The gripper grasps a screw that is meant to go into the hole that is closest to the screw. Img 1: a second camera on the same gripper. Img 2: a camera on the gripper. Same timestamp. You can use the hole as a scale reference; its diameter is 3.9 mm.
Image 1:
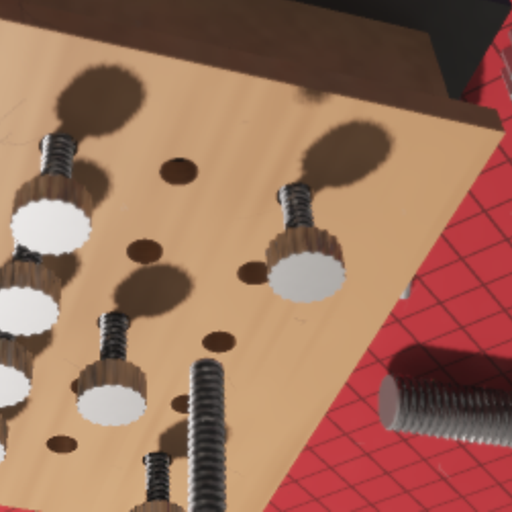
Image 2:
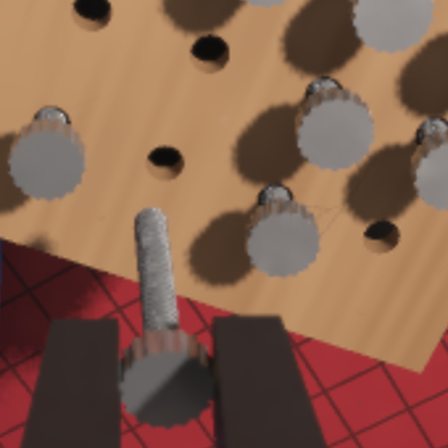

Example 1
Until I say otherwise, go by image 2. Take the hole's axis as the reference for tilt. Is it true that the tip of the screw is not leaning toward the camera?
No
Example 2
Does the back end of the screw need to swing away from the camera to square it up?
No
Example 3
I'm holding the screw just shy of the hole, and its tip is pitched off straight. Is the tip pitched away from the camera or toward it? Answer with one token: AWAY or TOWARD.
TOWARD
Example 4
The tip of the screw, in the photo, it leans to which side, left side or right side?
left
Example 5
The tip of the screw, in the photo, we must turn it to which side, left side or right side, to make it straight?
right
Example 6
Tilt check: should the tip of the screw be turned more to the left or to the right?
right
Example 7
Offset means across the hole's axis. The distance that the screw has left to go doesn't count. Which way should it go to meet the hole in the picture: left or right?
Right
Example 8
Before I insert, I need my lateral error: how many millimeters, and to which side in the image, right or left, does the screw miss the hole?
1.6 mm, left
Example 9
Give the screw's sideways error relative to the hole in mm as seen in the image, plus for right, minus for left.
-1.6 mm
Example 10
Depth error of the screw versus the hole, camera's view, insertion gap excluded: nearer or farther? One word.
nearer
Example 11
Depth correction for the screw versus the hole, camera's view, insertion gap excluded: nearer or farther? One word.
farther
